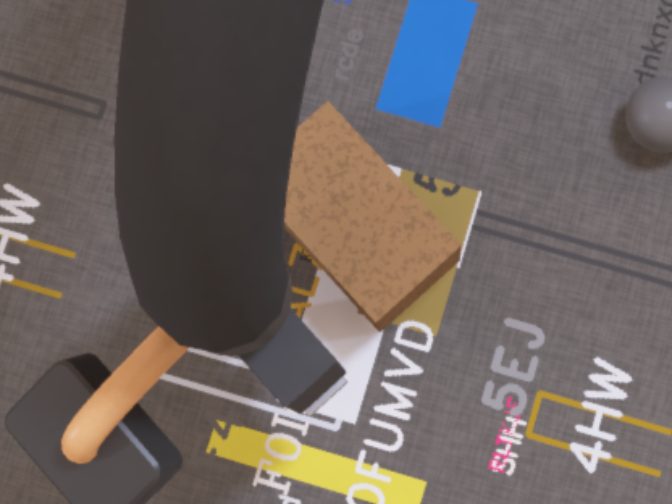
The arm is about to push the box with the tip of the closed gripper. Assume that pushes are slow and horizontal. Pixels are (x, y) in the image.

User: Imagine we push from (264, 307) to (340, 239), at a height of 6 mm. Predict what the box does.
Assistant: It slides along with almost no turn.
